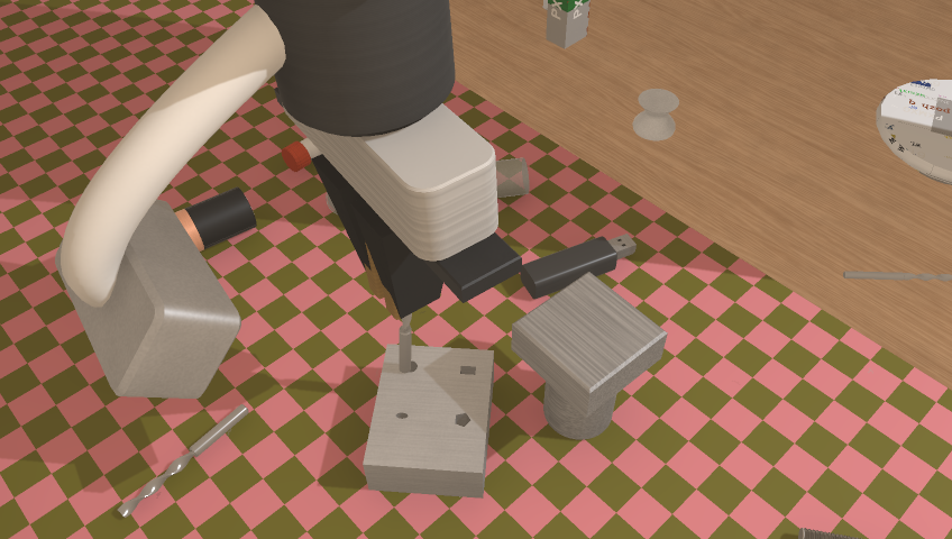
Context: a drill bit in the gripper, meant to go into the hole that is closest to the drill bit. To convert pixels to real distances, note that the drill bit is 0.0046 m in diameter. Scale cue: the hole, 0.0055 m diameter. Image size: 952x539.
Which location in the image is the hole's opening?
[410, 366]
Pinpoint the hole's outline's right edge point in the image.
[417, 365]
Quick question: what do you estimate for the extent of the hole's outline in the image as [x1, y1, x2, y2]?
[403, 360, 417, 372]
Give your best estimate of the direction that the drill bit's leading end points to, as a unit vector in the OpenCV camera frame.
[-0.07, 0.64, 0.76]
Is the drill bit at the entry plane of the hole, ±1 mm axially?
yes
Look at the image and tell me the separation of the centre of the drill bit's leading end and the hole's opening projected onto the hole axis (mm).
0.3 mm
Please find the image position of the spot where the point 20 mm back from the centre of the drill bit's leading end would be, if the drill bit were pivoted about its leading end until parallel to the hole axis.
[400, 337]
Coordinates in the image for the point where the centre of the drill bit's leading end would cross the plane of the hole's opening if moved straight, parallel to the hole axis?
[405, 369]
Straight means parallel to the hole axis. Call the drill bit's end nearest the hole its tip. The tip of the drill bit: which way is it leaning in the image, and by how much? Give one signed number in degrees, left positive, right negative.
5°
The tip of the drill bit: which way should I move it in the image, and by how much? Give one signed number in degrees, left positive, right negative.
-5°
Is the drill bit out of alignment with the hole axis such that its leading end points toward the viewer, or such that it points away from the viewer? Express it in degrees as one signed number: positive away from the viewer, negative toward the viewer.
3
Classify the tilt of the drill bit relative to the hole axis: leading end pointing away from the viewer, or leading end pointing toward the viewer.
away
